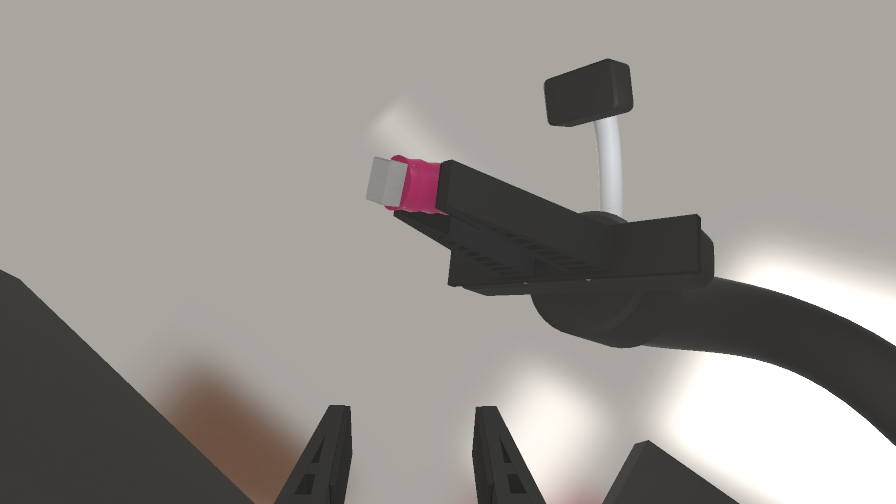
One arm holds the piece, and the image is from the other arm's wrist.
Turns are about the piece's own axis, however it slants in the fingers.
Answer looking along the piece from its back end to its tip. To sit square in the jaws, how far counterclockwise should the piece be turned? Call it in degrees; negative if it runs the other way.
-22.0
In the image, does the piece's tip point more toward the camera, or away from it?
Toward
